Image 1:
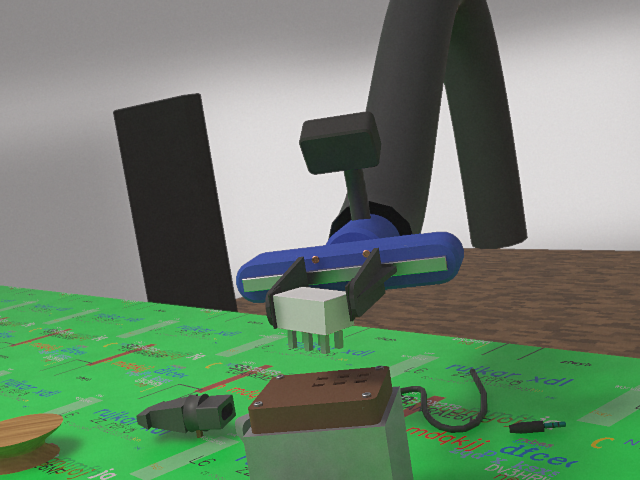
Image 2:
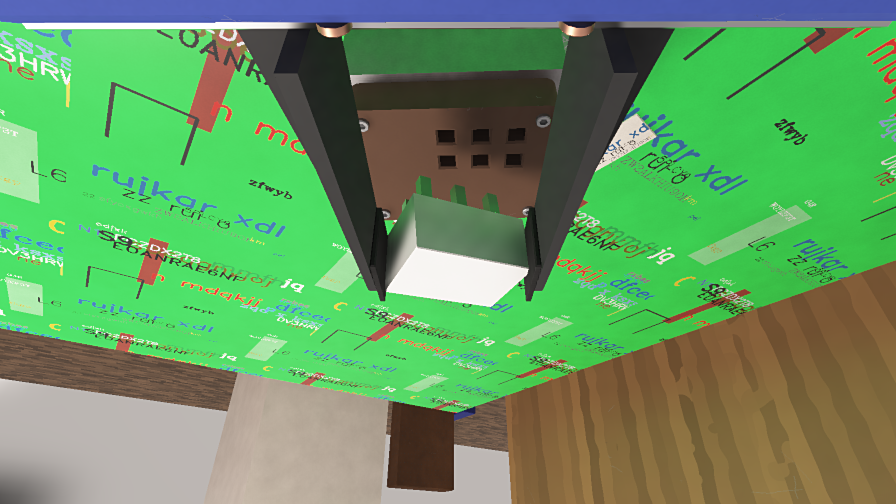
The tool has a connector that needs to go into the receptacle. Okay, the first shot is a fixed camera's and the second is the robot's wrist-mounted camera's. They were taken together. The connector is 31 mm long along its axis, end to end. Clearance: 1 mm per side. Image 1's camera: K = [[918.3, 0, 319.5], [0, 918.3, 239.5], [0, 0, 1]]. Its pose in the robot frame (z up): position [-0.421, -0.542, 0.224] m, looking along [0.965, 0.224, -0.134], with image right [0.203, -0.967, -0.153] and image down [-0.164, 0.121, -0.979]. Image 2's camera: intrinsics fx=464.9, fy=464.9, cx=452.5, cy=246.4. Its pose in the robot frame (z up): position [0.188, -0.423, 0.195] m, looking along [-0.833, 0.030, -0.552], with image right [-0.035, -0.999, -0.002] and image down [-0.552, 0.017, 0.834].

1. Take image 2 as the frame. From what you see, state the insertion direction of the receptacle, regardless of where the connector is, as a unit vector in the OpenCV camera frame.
[0.00, -0.83, 0.55]

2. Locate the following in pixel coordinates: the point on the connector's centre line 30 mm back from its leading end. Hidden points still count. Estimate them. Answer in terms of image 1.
[312, 295]

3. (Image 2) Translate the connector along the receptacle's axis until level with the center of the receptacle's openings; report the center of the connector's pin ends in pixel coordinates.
[449, 155]

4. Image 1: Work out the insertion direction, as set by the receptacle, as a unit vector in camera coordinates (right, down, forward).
[0.15, 0.98, 0.13]

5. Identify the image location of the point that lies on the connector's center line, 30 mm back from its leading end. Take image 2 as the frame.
[458, 277]

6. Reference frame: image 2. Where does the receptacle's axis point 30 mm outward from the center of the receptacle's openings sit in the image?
[484, 217]

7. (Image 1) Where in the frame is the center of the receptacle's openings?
[341, 379]

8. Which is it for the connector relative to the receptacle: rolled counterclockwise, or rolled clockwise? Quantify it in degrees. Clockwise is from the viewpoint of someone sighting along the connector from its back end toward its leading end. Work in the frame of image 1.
Clockwise, 28°

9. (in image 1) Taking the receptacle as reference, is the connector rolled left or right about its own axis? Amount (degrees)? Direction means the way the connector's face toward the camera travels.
Left, 28°

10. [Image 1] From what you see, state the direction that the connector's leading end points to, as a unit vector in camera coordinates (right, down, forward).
[0.06, 0.99, 0.15]

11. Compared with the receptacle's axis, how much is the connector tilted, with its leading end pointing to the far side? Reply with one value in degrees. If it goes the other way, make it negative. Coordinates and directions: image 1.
1

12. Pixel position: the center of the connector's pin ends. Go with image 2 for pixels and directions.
[449, 200]

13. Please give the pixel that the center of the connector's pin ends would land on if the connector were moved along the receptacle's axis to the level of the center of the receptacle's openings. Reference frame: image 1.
[321, 382]

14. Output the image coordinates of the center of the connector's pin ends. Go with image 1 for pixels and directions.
[315, 347]

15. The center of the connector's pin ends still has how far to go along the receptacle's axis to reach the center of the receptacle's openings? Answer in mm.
20.4 mm

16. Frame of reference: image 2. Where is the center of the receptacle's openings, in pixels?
[481, 149]

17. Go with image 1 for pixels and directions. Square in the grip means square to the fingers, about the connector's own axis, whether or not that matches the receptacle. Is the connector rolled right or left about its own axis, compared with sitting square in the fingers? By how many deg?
Left, 26°

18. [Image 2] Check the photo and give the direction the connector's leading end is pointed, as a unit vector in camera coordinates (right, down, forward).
[-0.09, -0.82, 0.56]

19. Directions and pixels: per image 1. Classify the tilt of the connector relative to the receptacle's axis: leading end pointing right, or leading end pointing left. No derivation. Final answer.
Left

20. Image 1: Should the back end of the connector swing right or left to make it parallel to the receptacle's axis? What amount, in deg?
Left, 5°
